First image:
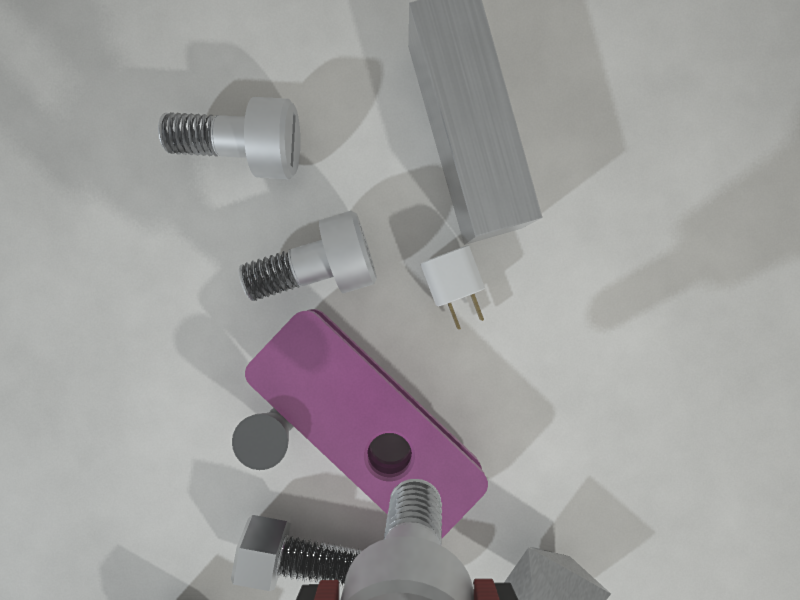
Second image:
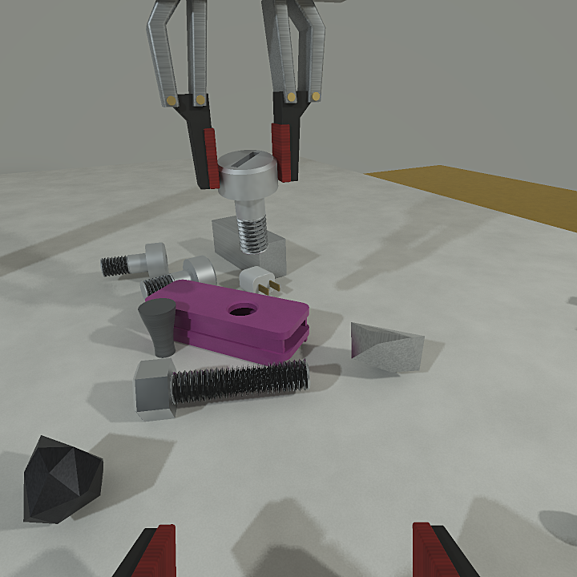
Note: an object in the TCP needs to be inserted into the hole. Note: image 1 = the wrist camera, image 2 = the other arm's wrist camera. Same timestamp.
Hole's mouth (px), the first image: (389, 456)
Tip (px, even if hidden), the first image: (416, 500)
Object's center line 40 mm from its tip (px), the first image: (409, 581)
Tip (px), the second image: (254, 247)
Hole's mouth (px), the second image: (242, 307)
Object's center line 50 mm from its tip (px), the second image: (247, 179)
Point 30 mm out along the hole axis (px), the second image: (239, 270)
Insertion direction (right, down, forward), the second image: [0.02, 0.90, 0.43]
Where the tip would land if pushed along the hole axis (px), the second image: (257, 306)
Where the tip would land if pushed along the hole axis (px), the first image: (413, 459)
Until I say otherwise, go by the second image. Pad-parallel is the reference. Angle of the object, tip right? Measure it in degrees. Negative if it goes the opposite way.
+4
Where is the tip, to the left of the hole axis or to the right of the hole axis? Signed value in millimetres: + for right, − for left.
+11.5
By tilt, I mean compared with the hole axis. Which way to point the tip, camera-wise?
Toward the camera.
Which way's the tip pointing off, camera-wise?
Away from the camera.
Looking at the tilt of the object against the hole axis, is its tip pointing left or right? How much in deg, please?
Right, 2°
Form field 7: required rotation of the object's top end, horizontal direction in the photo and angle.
Right, 2°
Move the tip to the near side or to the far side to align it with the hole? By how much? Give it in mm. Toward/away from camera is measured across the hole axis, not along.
Near side, 0.9 mm
